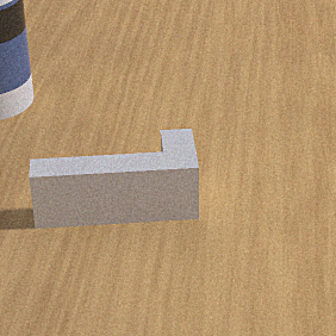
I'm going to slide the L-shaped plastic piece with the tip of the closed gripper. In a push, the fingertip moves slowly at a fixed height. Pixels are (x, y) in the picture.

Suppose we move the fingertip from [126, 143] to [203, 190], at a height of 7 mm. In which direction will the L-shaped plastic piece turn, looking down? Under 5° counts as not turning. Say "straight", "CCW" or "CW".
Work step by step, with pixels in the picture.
In the picture, it goes mostly right.
The center of mass is at [128, 184]. Projected to the push's height, it's at [128, 196].
The push's line passes above the center of mass.
Pushing right, above the center of mass, turns it clockwise.
Answer: CW
